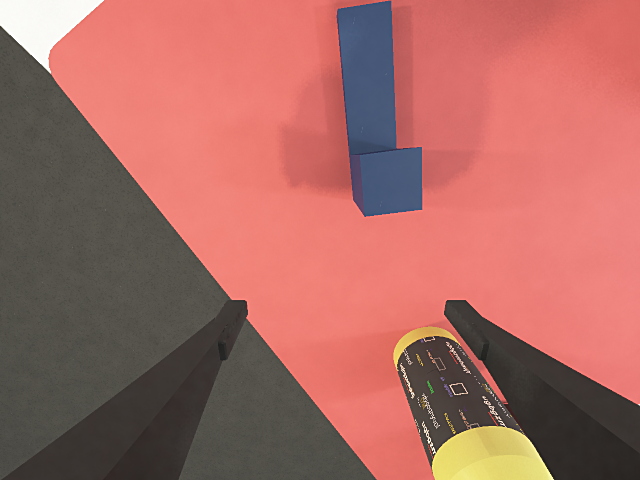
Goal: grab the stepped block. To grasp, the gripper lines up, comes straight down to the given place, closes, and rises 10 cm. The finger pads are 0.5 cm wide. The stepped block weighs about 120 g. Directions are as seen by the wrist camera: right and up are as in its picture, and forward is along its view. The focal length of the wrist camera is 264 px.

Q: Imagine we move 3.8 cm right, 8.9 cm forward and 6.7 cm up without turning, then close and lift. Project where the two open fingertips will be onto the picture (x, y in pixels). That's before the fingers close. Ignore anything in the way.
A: [330, 188] and [439, 188]

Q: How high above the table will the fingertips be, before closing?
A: 3.1 cm

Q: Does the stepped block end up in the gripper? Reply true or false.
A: true
